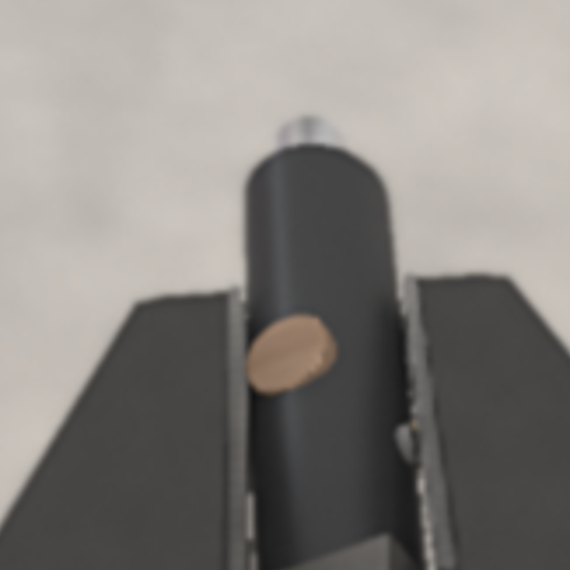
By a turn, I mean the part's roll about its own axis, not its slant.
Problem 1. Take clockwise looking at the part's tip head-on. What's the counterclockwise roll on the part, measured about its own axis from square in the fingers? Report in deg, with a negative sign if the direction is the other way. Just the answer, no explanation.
-25

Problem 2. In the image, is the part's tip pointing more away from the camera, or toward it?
away

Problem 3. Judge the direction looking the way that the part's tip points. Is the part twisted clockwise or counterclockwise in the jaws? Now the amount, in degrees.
25° counterclockwise

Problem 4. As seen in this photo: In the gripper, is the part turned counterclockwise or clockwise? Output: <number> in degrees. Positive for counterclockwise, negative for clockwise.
25
